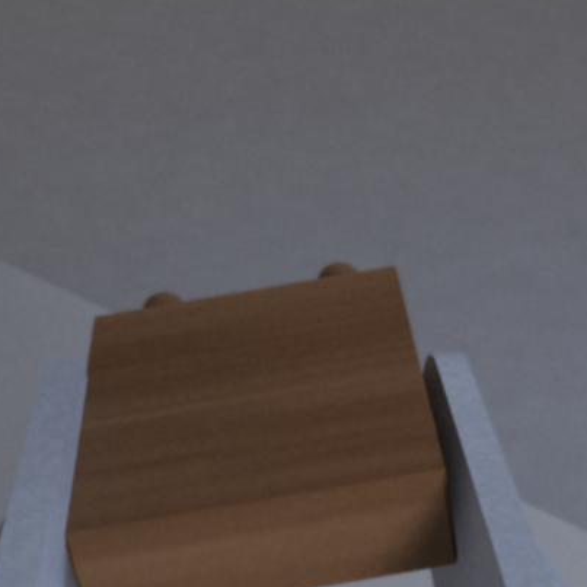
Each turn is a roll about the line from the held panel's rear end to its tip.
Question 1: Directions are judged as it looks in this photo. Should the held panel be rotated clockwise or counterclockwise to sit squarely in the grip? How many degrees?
Clockwise, 10.1°
